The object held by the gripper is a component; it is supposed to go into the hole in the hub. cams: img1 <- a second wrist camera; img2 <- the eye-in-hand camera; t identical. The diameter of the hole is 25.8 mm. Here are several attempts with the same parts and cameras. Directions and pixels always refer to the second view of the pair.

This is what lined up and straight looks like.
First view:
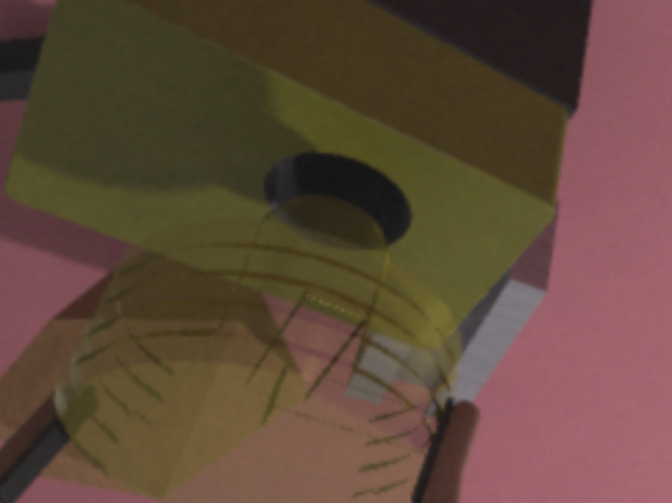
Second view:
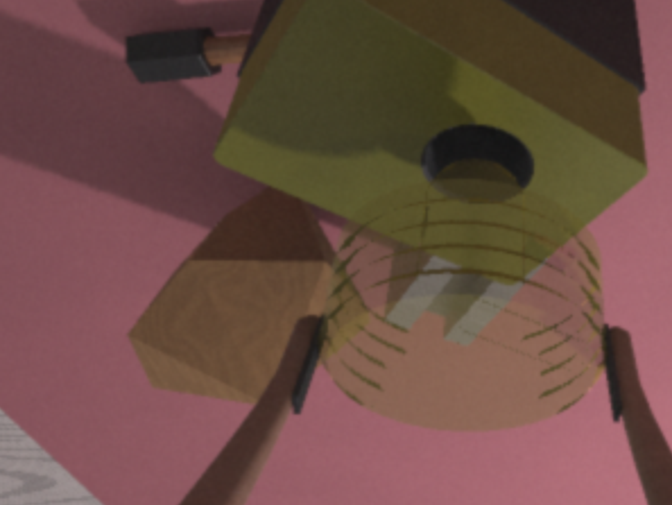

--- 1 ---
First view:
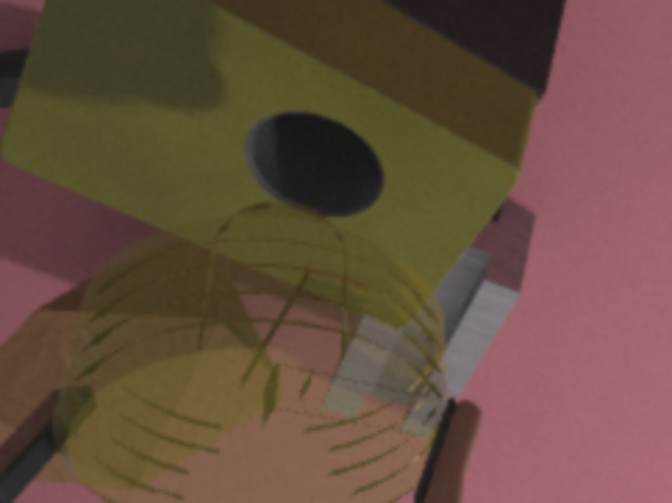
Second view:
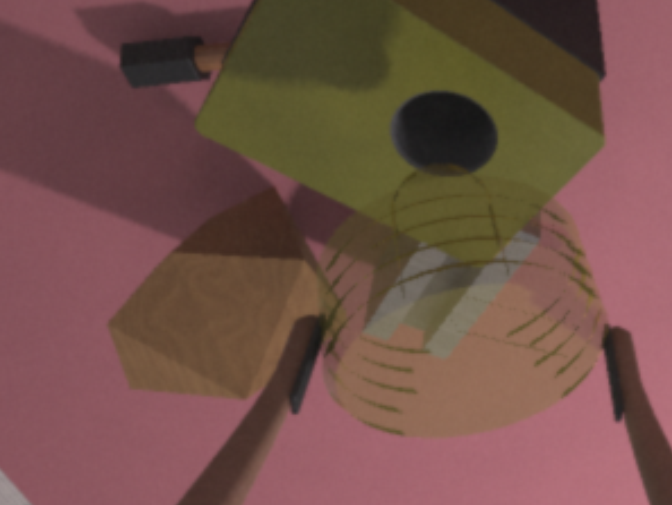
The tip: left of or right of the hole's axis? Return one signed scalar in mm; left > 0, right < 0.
-0.3
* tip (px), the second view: [438, 193]

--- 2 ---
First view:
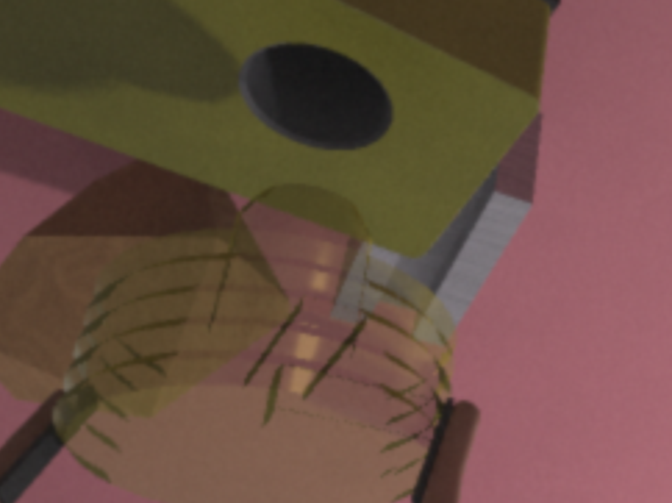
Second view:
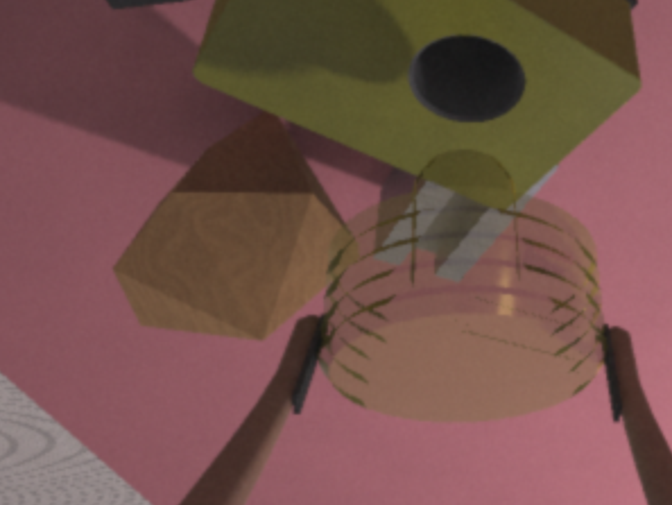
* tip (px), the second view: [464, 175]

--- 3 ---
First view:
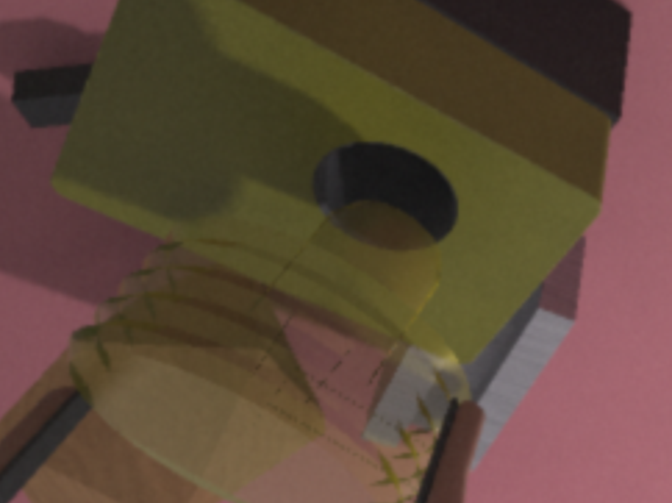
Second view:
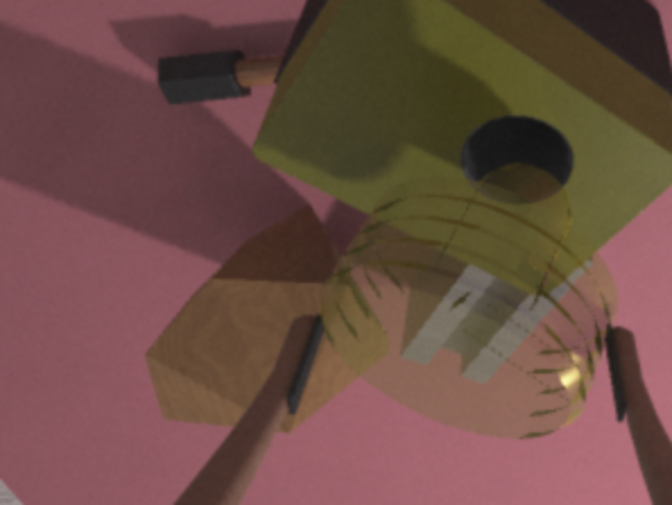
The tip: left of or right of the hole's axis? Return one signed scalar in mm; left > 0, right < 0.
-3.3
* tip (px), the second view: [530, 193]

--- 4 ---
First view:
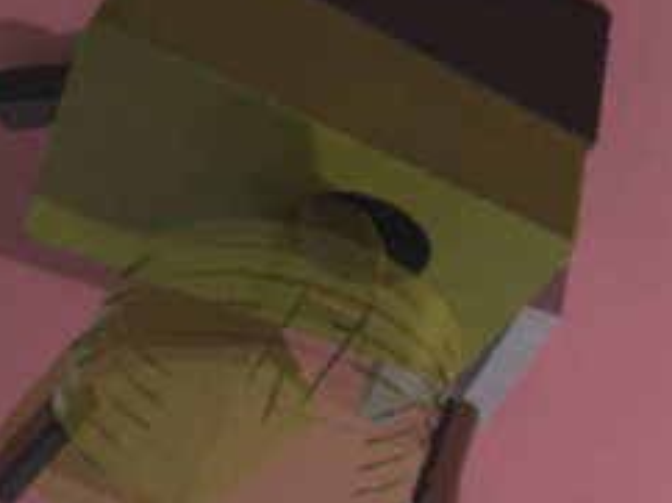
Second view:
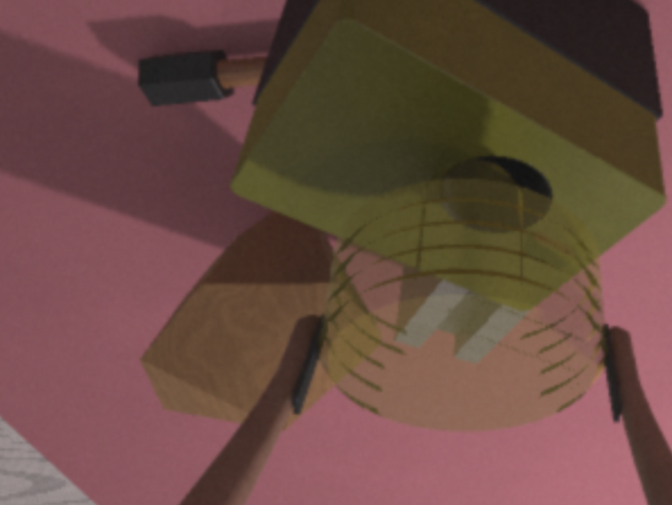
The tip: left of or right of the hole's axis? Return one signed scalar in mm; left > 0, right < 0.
5.6
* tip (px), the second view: [473, 187]
